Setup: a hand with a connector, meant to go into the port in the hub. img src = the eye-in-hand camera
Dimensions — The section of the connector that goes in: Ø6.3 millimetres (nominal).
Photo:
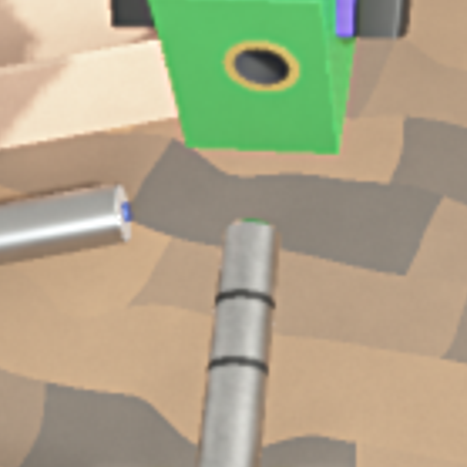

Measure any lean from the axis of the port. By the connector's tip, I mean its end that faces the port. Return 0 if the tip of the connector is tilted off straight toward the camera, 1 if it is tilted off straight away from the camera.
0
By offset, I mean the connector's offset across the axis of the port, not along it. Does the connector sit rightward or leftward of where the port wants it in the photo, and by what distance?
Rightward, 2.6 mm
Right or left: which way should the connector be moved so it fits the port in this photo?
left
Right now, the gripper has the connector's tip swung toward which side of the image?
Left
